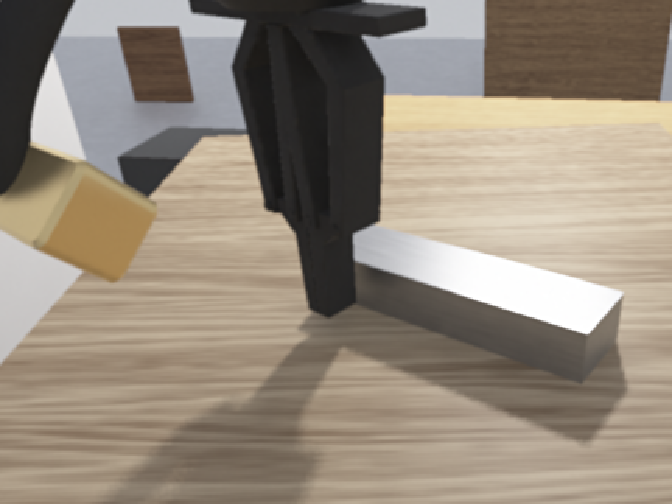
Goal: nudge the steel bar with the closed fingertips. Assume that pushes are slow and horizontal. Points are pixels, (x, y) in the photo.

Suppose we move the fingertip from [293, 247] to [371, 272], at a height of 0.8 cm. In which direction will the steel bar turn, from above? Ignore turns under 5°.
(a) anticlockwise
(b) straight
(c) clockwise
b
